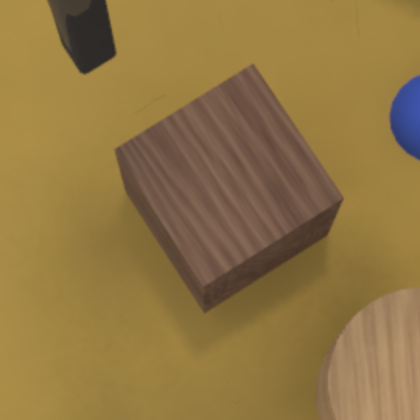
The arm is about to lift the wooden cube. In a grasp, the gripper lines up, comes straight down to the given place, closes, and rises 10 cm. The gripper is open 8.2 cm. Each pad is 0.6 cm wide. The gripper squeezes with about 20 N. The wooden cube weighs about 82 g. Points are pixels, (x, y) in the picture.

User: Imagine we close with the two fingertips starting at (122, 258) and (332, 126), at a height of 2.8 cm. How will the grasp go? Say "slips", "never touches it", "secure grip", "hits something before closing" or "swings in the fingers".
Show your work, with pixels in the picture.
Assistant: Way in: clear.
The fingers overlap it by 2.3 cm from their tips.
Width at the pads: 5.0 cm
Once gripped, the pads press on it head-on.
Weight: about 82 g
Center of mass: (227, 194), 0.2 cm horizontally from the middle of where it's gripped
The pads can hold that.
Answer: secure grip
